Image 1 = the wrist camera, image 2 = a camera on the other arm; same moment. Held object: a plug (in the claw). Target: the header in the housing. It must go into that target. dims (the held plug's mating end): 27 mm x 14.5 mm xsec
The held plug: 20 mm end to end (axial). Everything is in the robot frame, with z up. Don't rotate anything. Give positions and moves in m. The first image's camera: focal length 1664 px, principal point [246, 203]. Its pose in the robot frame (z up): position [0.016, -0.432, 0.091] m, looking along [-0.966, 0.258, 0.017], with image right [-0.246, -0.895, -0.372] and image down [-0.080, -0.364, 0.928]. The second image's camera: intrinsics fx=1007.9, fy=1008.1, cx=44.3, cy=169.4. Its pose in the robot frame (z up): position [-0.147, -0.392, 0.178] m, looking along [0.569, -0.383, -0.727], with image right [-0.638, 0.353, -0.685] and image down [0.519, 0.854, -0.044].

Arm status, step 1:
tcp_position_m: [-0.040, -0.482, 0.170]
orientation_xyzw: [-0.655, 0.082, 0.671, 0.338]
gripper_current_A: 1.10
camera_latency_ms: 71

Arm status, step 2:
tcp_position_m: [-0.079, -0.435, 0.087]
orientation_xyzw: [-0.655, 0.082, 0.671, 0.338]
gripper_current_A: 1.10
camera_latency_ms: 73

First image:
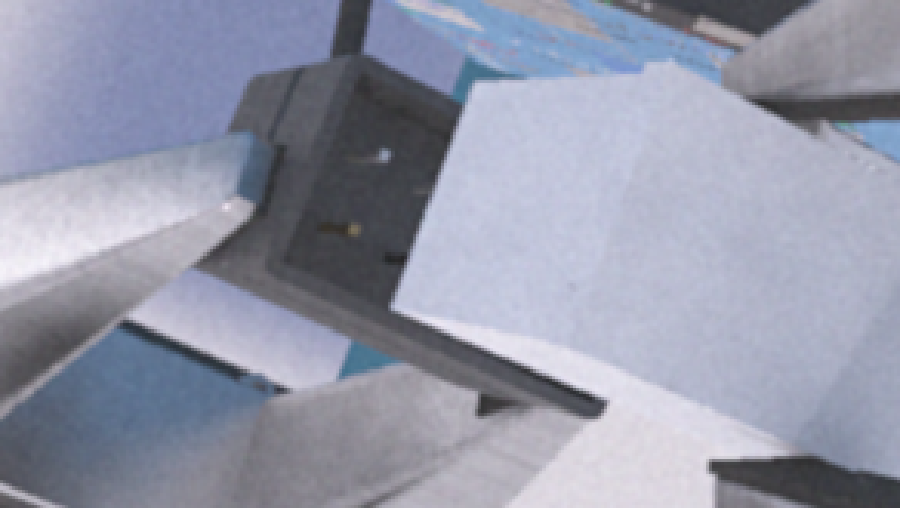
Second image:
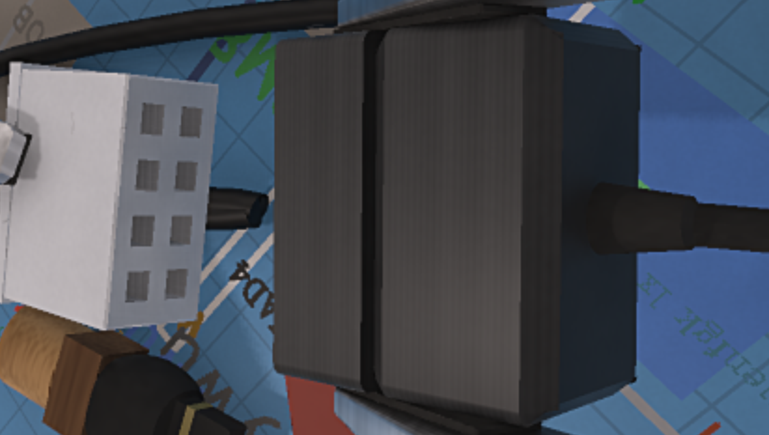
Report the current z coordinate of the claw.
0.087
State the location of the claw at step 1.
[-0.040, -0.482, 0.170]
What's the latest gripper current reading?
1.10 A
